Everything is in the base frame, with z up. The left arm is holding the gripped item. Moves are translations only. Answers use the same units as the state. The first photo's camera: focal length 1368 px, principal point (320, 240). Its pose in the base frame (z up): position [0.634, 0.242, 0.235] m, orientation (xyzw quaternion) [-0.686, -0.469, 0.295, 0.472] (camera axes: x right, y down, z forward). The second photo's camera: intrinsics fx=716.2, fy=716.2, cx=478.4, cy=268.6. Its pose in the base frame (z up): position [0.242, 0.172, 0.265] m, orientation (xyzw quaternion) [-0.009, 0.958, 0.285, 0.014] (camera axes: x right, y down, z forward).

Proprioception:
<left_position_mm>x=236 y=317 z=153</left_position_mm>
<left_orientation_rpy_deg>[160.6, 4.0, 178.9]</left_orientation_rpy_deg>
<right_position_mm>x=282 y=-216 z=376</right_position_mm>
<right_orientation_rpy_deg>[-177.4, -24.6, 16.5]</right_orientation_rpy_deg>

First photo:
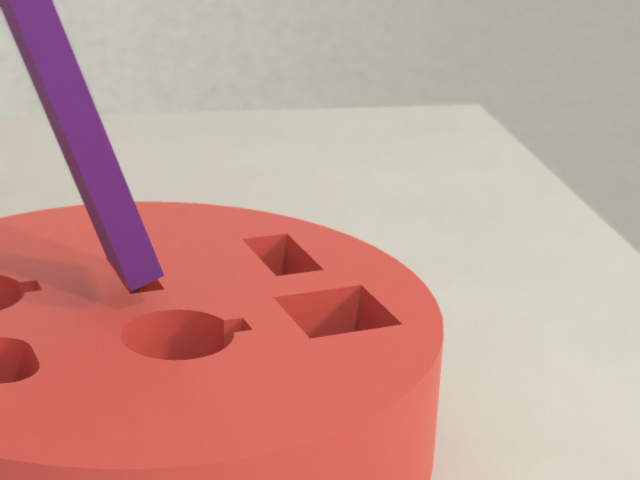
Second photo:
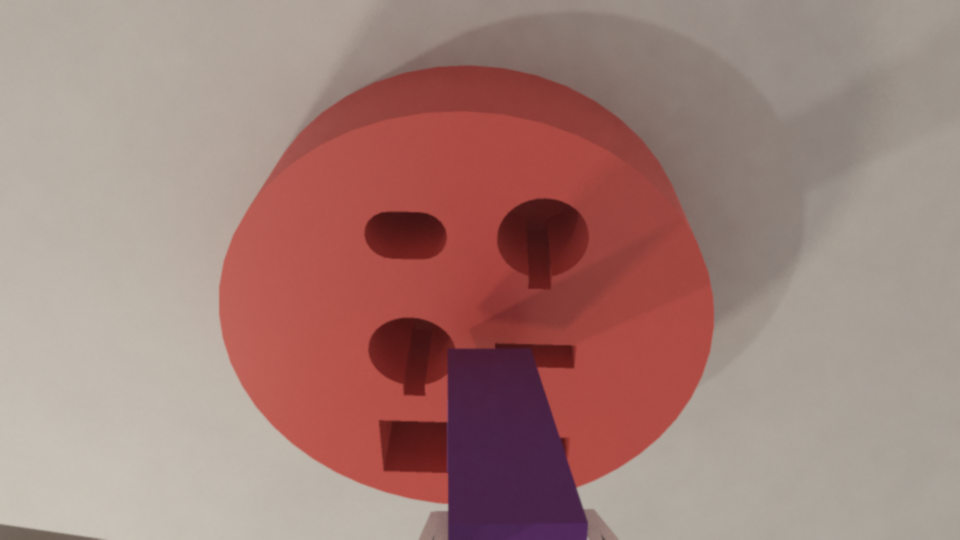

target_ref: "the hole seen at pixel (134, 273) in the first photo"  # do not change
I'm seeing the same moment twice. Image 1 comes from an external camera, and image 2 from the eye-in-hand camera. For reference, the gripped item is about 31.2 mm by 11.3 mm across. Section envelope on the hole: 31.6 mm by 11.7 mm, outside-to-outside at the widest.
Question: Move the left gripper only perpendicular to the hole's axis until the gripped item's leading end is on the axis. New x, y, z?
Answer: x=218 y=322 z=153
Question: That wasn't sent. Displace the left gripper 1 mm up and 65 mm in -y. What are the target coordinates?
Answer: x=236 y=252 z=154
